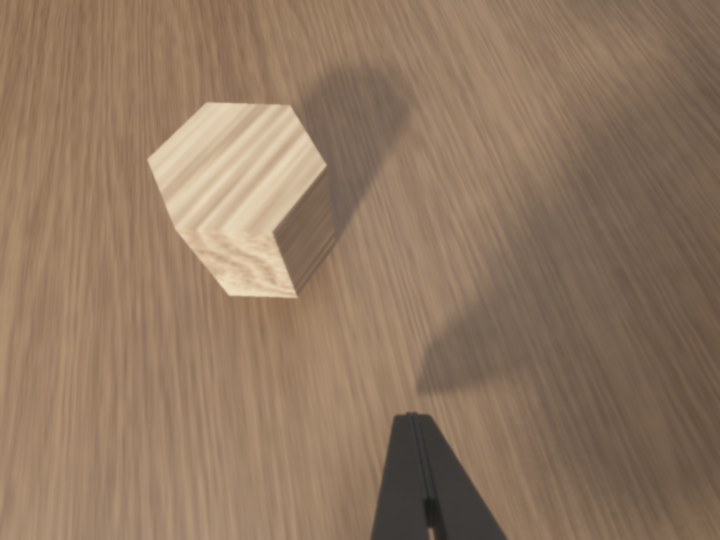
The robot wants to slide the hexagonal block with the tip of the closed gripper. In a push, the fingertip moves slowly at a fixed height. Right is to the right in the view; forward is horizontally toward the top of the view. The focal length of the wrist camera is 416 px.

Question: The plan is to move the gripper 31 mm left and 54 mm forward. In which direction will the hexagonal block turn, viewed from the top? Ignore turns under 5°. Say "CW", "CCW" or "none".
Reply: CCW

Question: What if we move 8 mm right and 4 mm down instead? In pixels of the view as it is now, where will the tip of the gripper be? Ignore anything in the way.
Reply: (440, 426)

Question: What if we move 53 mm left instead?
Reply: (197, 425)

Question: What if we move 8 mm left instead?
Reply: (379, 425)

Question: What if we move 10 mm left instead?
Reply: (369, 425)

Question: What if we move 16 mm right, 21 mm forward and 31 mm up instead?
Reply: (504, 305)

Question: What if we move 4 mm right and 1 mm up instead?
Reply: (427, 424)
